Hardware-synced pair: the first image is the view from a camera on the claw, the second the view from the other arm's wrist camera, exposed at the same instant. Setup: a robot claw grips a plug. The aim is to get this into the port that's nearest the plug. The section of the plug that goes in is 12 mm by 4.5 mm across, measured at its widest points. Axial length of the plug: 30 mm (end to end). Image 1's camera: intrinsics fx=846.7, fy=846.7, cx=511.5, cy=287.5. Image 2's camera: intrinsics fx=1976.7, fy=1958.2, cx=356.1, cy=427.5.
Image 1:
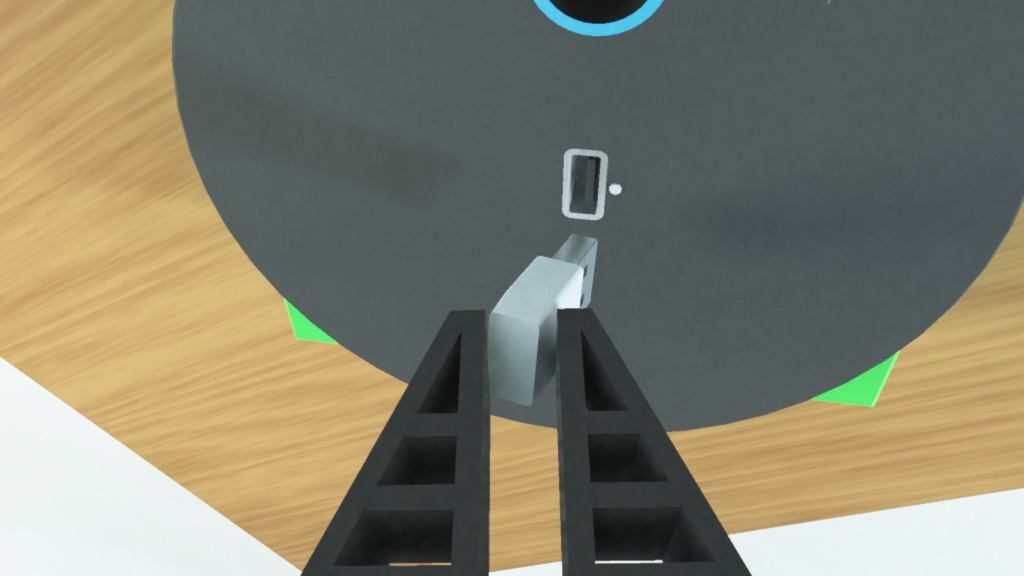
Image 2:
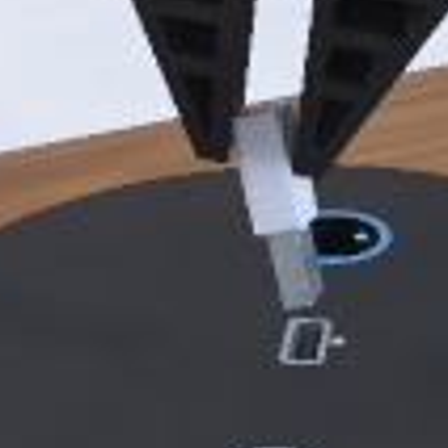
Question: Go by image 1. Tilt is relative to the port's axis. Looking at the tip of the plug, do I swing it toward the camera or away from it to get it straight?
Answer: Toward
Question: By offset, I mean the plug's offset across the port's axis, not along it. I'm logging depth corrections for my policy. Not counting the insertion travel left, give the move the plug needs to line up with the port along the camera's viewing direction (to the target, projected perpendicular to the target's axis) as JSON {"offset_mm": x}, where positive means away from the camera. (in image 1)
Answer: {"offset_mm": -7.8}
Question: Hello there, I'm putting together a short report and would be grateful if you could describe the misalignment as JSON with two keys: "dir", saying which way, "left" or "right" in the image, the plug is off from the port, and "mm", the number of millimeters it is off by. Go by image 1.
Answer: {"dir": "right", "mm": 1.7}
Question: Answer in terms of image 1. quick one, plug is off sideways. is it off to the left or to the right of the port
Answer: to the right
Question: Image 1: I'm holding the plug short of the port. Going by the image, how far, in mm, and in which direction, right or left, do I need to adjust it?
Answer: 1.7 mm, left
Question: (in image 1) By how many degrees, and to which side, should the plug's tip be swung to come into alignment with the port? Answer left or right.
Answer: 15 degrees, left
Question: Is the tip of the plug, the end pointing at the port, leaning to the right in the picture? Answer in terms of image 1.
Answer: Yes
